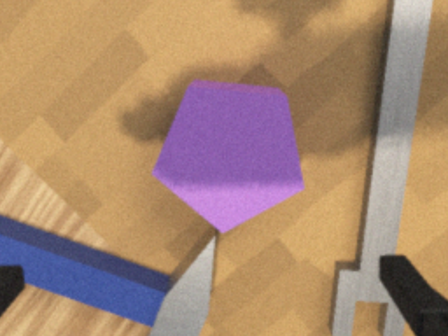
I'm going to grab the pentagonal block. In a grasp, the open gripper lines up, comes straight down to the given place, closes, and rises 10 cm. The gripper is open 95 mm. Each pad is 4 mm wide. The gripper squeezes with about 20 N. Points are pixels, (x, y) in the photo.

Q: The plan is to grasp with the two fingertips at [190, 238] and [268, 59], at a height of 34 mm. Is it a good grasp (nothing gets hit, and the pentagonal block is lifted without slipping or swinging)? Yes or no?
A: Yes
